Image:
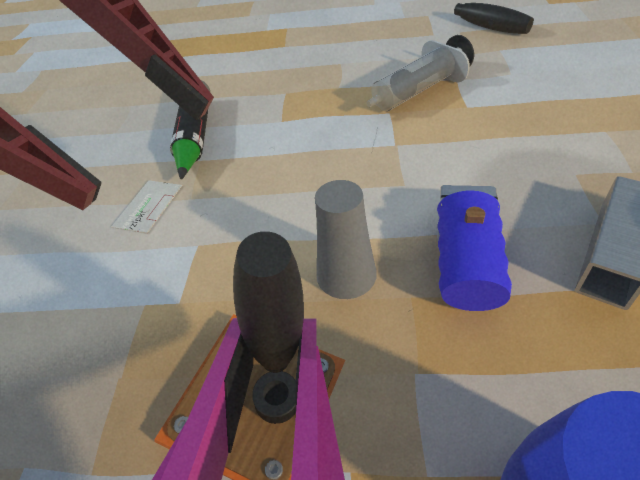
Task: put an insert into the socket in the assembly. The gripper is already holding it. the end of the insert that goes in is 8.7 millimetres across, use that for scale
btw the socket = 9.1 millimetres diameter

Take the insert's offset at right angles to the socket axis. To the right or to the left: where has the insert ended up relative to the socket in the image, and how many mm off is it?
To the right, 1.6 mm

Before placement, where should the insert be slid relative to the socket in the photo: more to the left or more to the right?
It should be slid more to the left.

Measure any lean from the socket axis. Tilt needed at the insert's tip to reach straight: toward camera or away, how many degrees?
Toward, 5°

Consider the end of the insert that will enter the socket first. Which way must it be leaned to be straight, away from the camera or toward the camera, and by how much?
Toward the camera, 5°

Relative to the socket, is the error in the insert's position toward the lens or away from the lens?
Away from the lens

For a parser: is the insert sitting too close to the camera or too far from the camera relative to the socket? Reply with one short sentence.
It is too far from the camera.

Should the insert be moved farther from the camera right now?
No
